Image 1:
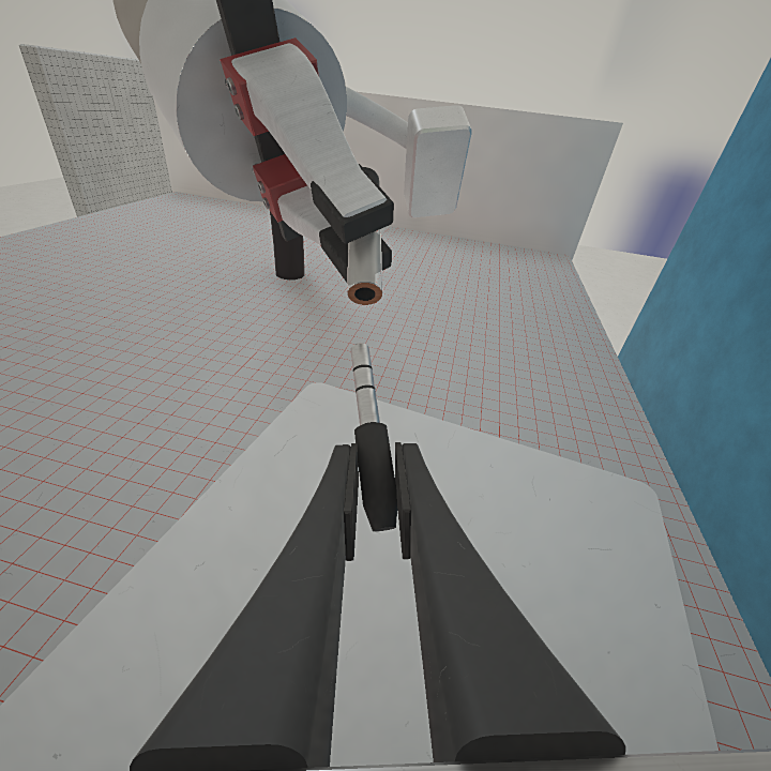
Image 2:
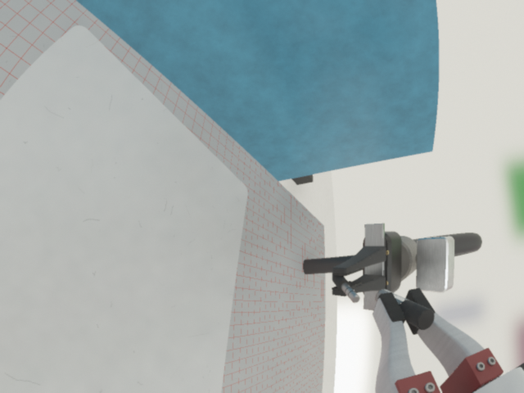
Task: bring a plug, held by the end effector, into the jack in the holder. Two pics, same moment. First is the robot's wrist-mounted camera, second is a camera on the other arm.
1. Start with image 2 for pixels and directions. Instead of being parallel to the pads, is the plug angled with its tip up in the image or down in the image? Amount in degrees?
Down, 7 degrees
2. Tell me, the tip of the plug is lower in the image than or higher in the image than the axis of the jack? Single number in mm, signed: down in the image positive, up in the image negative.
2.5
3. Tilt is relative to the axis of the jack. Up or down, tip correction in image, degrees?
Up 7°
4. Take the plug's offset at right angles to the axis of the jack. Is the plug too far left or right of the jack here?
left
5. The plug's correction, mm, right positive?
15.9 mm
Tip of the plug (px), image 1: [359, 346]
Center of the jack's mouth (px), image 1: [365, 294]
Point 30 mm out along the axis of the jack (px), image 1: [365, 379]
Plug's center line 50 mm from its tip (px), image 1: [379, 494]
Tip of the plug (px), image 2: [356, 299]
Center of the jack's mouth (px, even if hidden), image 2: [382, 297]
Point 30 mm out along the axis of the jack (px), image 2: [366, 288]
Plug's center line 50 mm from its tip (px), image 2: [338, 279]
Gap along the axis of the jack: 9.4 mm
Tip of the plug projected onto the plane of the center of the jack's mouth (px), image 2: [361, 303]
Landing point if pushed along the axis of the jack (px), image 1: [359, 323]
